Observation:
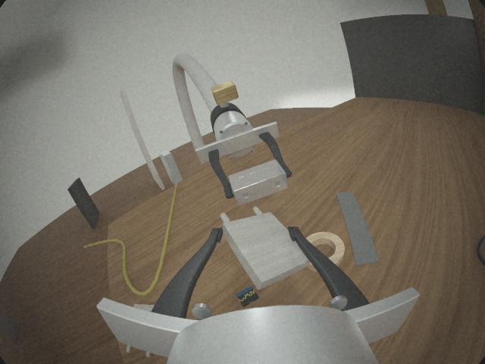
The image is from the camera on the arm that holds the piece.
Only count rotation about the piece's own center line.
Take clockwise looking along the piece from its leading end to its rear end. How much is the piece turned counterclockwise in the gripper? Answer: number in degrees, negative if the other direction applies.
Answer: 10

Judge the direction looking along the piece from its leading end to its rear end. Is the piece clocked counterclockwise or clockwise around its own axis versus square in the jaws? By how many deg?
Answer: Counterclockwise, 10 degrees

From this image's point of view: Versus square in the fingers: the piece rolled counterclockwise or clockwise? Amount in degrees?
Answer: Clockwise, 10 degrees

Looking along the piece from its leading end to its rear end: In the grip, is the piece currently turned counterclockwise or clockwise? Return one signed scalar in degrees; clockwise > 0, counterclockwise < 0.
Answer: -10
